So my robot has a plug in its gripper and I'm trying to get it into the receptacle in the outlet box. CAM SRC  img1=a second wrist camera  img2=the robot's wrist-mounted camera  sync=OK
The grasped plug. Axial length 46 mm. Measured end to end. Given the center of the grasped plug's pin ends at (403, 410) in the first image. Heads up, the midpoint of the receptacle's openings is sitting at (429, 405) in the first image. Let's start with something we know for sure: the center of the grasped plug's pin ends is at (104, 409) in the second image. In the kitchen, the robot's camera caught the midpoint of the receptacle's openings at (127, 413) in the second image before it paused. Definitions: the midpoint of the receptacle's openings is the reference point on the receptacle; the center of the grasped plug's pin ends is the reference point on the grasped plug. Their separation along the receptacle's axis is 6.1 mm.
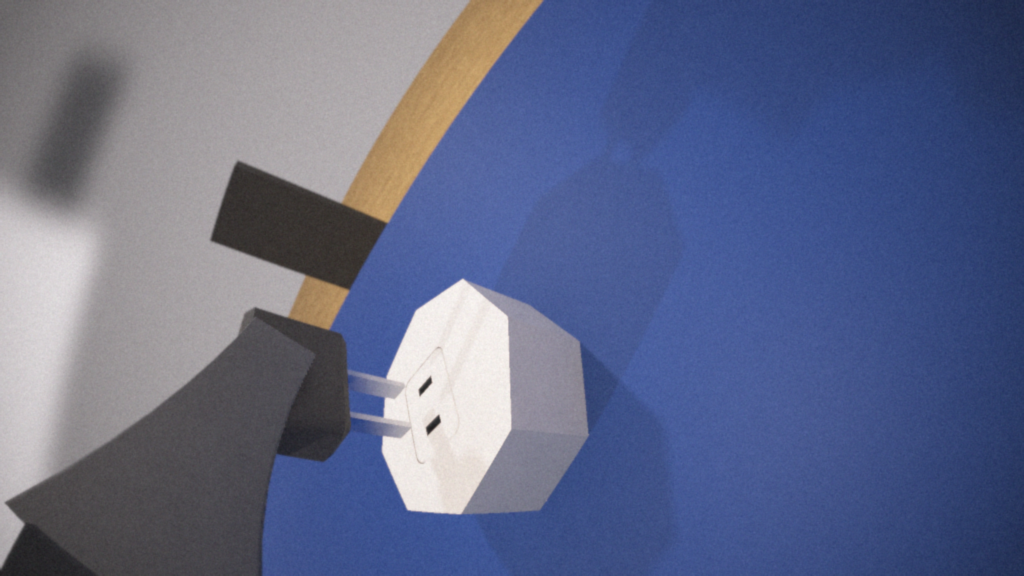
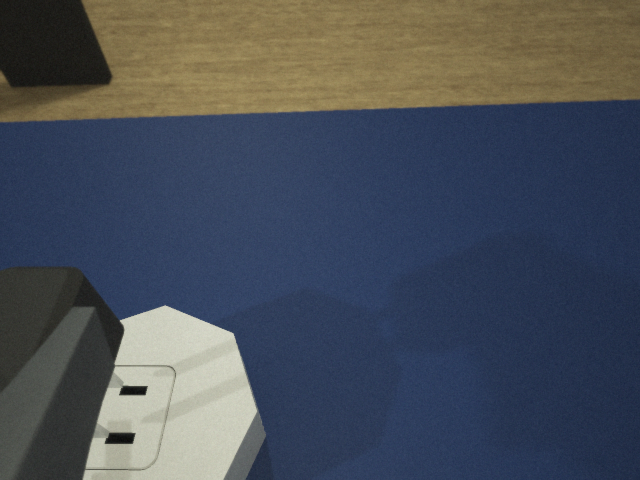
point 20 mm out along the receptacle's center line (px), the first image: (361, 391)
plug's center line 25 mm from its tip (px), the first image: (314, 392)
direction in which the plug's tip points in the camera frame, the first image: [0.74, 0.30, 0.60]
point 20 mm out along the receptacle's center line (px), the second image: (97, 388)
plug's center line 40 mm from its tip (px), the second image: (22, 344)
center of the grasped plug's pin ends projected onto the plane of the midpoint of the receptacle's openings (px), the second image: (113, 416)
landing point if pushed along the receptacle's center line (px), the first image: (423, 413)
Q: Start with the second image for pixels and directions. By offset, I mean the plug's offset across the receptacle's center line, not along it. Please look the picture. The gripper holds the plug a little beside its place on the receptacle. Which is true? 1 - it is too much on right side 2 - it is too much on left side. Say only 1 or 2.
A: 2
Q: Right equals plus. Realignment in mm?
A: 4 mm
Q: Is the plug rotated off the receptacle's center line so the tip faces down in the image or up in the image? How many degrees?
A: 0 deg
